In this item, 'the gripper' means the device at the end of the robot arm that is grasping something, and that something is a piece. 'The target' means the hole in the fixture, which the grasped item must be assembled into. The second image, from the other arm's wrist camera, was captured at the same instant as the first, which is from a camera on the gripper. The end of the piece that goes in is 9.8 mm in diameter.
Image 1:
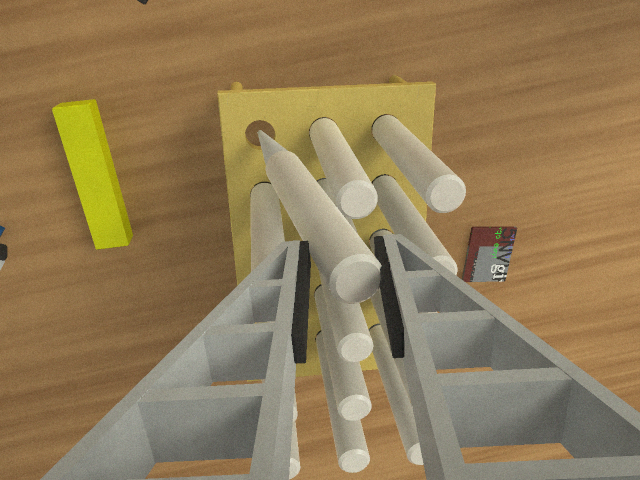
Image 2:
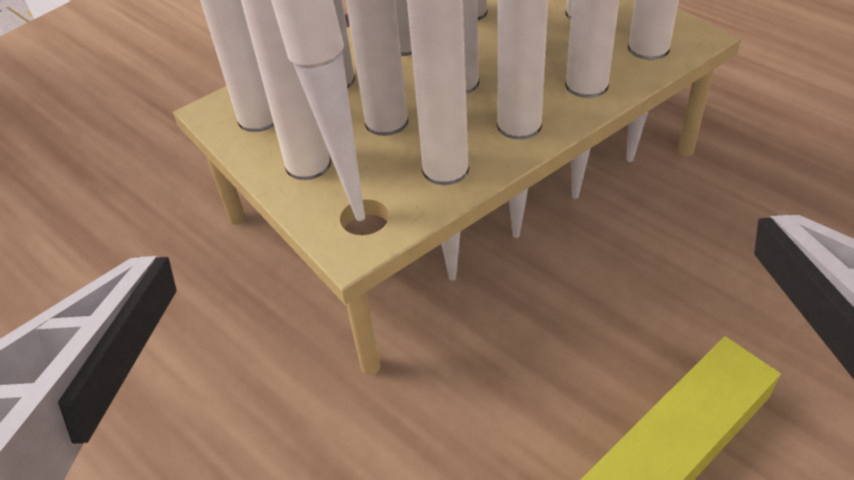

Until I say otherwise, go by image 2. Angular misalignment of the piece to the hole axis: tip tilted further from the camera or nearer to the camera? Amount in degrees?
8° nearer
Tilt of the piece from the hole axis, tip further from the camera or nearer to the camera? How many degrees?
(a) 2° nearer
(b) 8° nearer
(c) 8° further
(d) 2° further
b
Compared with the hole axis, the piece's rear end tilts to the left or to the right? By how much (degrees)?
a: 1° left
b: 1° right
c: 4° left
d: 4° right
c
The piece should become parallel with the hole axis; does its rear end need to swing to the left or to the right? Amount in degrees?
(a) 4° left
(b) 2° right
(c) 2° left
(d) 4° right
d
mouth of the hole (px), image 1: [260, 135]
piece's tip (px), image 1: [260, 132]
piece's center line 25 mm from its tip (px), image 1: [272, 152]
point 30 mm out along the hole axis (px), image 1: [261, 159]
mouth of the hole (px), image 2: [364, 217]
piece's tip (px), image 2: [360, 218]
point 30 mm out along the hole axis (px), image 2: [346, 113]
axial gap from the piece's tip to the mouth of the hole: 0.3 mm
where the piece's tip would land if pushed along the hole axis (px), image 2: [360, 219]
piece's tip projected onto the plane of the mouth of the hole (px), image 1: [260, 132]
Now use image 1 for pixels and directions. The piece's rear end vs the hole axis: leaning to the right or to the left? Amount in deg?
8° right
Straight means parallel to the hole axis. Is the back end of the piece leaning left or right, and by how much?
Right, 8°
